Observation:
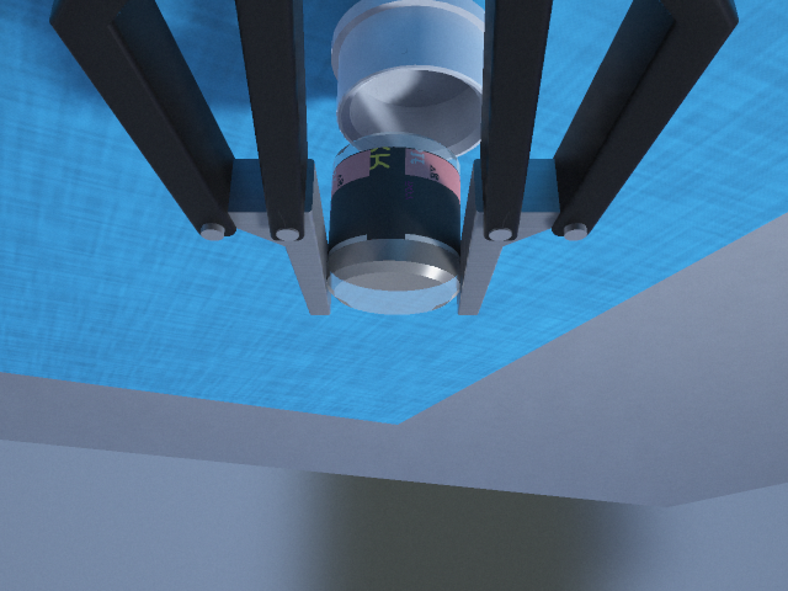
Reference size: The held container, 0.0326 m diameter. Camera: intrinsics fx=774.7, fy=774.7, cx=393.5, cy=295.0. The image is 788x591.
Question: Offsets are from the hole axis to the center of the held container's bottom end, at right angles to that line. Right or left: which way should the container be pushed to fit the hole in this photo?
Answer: It should be pushed to the right.
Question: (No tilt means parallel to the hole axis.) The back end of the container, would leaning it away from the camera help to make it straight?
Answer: No
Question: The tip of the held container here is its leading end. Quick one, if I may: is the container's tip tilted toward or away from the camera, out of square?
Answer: Toward
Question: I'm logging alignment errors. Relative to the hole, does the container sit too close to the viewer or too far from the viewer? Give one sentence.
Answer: It sits too far from the viewer.
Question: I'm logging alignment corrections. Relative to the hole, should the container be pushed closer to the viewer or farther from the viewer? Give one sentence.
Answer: It should be pushed closer to the viewer.
